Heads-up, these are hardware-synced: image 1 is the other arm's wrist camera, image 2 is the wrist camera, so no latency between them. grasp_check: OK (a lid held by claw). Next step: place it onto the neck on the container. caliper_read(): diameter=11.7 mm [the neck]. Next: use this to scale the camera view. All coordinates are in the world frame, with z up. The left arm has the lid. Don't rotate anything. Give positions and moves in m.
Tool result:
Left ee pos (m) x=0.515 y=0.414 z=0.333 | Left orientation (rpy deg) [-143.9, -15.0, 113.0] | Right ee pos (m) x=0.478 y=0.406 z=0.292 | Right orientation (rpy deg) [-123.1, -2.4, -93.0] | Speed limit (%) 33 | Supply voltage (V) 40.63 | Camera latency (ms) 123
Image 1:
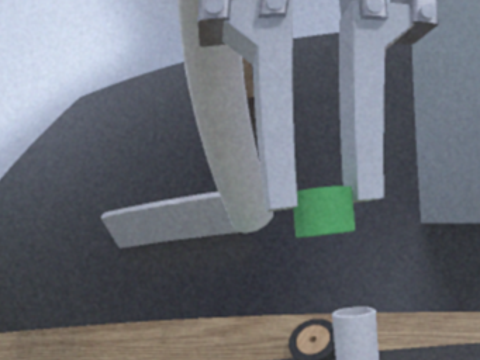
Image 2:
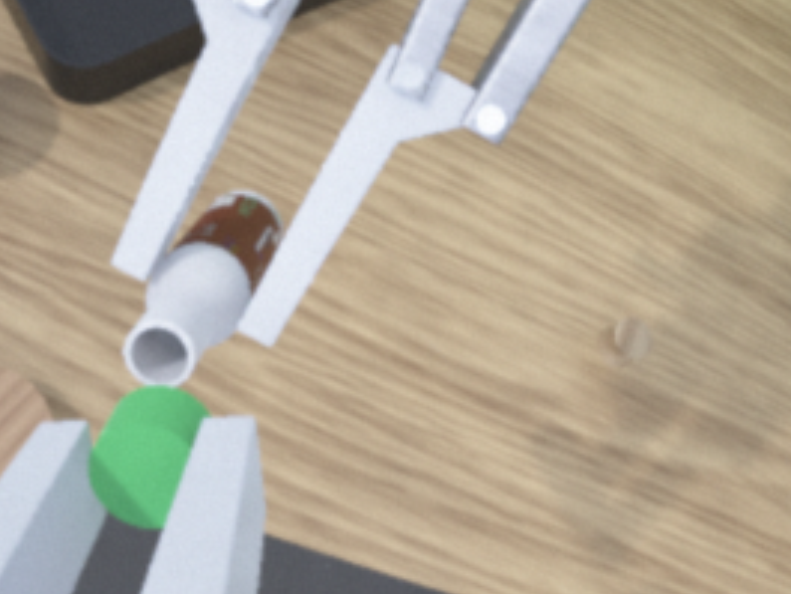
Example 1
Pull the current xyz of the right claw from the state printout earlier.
x=0.478 y=0.406 z=0.292
